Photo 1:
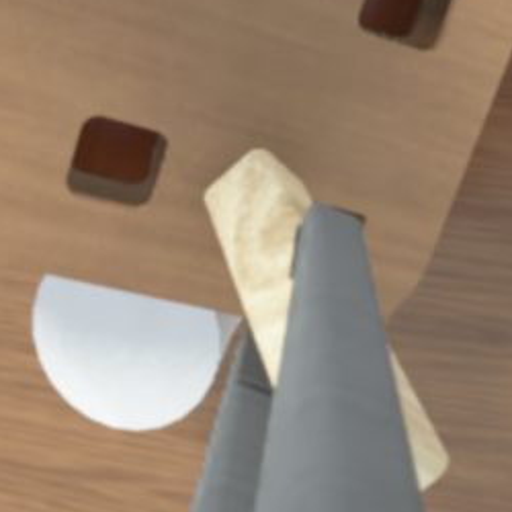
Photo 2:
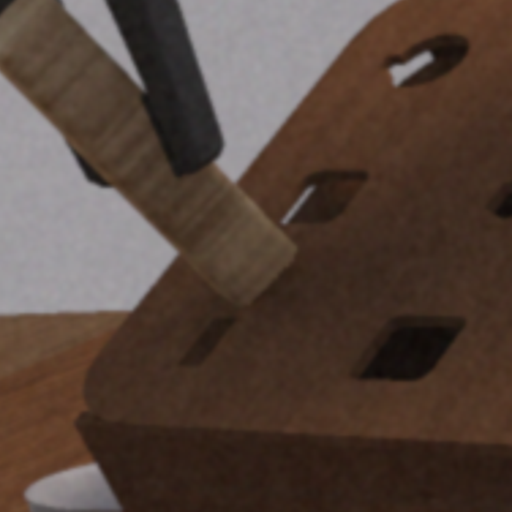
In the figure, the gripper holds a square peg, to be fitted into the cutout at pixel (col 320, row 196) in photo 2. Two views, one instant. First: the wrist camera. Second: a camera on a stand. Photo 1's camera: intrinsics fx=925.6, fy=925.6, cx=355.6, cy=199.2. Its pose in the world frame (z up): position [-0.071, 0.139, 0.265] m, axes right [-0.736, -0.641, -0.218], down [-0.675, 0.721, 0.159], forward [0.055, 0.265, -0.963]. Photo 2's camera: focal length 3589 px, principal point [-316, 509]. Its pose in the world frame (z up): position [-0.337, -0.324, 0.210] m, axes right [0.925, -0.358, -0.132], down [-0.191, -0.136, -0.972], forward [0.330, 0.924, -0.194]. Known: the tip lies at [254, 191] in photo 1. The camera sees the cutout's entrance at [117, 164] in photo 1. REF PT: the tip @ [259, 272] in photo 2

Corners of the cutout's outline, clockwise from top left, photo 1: [85, 111], [173, 135], [148, 215], [61, 193]
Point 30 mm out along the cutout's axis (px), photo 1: [122, 230]
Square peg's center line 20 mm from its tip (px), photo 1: [286, 263]
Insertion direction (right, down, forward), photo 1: [-0.26, -0.32, 0.91]
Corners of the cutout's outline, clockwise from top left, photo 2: [308, 171], [375, 170], [333, 223], [267, 223]
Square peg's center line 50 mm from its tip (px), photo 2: [60, 69]
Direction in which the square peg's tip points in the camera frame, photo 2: [0.69, 0.61, 0.38]
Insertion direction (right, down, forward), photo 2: [0.47, 0.74, 0.48]
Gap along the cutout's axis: 2.0 mm
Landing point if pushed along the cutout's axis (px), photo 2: [264, 281]
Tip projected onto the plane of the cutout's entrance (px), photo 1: [252, 187]
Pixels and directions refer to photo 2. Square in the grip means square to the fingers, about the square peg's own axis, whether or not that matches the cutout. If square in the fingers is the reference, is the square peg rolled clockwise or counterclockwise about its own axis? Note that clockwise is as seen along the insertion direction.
Clockwise
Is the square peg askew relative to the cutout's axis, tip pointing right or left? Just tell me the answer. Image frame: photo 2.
Right
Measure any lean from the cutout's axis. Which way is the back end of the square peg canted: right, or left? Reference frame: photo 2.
It's canted left.
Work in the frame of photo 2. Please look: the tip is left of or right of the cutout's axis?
Left
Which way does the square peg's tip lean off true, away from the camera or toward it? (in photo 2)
Toward
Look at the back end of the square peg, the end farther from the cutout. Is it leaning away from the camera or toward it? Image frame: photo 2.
Away
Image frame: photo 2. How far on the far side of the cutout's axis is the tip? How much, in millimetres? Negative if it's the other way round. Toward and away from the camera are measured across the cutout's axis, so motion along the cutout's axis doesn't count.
-16.7
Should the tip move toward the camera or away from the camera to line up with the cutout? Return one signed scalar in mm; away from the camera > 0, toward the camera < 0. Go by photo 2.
16.7
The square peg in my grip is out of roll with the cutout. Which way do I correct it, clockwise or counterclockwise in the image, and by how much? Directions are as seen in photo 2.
Counterclockwise, by 28°.
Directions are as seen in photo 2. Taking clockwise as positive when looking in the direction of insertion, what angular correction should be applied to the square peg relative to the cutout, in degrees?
-28°
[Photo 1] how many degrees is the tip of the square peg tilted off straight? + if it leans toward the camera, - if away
+15°
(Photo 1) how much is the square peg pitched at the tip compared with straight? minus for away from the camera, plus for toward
+15°
